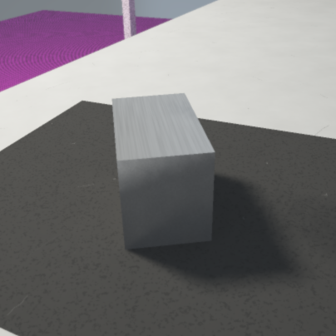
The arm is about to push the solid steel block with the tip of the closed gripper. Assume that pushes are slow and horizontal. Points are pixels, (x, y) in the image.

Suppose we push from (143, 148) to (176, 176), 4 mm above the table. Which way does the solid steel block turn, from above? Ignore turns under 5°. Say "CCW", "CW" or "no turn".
CW
